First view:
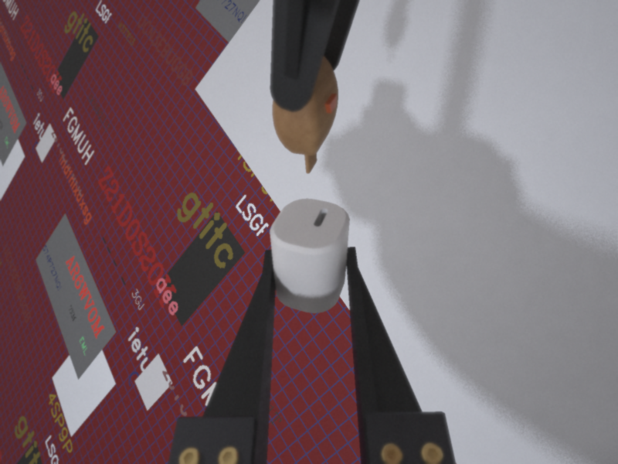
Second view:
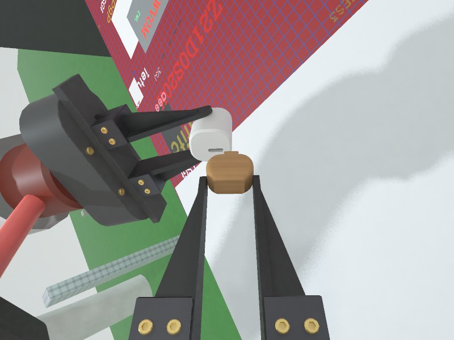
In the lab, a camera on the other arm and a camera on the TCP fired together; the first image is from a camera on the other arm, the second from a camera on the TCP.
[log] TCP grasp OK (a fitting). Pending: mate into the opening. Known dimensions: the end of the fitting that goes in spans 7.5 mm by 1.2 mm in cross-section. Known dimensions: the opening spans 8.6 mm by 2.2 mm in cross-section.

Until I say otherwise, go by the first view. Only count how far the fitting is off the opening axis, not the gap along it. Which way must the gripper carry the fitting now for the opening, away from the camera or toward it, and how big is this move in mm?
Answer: Toward the camera, 10 mm.
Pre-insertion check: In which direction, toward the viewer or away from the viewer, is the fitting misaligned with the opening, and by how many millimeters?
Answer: Away from the viewer, 10 mm
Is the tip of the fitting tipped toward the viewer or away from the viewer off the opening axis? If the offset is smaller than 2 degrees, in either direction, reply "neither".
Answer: neither
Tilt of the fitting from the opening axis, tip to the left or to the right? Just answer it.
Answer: right
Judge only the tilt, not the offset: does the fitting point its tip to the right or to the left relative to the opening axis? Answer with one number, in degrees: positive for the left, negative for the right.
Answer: -3
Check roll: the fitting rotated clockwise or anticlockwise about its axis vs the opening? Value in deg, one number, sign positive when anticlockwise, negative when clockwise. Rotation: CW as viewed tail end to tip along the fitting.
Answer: 0
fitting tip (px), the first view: (311, 166)
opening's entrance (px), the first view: (321, 217)
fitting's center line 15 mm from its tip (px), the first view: (308, 119)
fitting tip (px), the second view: (231, 152)
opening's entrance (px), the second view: (215, 150)
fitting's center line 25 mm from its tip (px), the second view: (229, 181)
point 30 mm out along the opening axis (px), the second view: (212, 185)
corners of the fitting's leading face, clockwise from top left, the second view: (223, 151), (238, 150), (238, 152), (224, 153)
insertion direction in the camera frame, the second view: [0.01, -0.62, 0.79]
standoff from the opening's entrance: 11 mm
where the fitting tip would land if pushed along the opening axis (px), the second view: (231, 140)
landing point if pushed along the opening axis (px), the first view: (311, 196)
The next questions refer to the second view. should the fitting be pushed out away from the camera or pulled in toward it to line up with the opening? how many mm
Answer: pushed out away from the camera, 7 mm
